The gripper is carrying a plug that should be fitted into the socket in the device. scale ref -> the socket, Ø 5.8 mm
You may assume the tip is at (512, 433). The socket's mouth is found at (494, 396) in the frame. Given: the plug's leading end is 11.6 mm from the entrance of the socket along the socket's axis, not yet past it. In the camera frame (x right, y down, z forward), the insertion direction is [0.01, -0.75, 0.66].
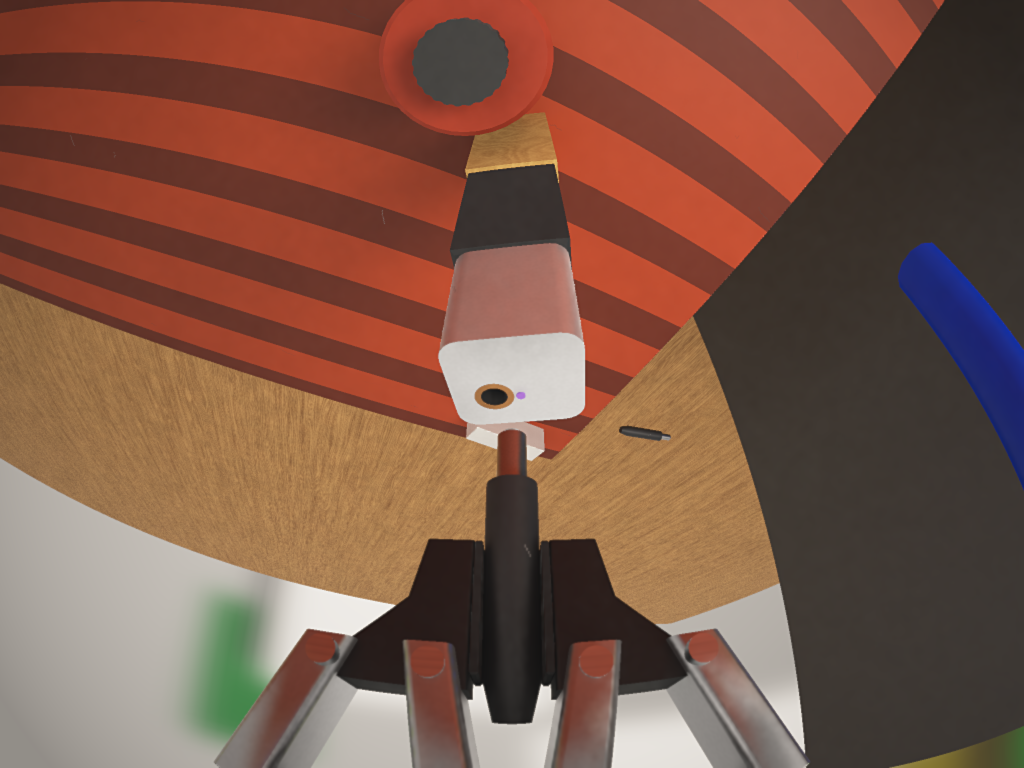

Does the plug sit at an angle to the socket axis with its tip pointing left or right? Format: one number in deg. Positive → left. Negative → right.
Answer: 0
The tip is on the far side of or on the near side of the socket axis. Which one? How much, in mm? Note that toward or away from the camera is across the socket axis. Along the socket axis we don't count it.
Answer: 3.3 mm to the near side
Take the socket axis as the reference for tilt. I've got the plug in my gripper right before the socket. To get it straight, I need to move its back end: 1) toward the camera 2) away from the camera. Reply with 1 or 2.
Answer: 1
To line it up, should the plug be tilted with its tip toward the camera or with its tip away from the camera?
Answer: Tilt it 2° with its tip away from the camera.
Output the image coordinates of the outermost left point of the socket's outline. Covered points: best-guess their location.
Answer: (480, 396)
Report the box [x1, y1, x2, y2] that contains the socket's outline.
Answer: [480, 388, 507, 405]
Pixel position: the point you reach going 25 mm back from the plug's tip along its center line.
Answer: (512, 561)
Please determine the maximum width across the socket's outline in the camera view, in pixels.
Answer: 27
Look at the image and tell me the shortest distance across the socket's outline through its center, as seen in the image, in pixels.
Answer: 17
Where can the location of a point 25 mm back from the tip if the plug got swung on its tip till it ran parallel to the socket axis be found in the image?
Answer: (510, 560)
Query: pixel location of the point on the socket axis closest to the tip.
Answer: (492, 442)
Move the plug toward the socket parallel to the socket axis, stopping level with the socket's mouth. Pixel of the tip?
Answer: (512, 387)
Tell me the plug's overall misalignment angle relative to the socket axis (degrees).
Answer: 2
